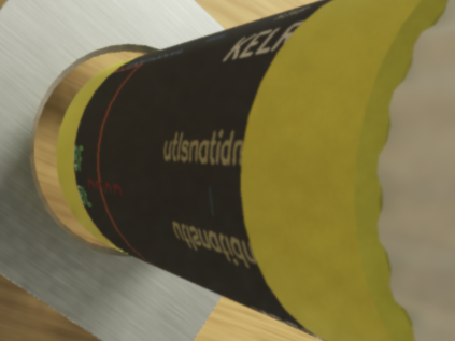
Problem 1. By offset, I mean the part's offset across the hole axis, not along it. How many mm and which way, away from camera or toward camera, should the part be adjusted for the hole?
1.2 mm toward the camera.
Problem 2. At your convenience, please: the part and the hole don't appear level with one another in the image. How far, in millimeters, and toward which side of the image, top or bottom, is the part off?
Toward the bottom, 1.6 mm
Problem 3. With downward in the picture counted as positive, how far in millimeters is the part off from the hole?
+1.6 mm
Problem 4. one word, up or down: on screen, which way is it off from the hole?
down
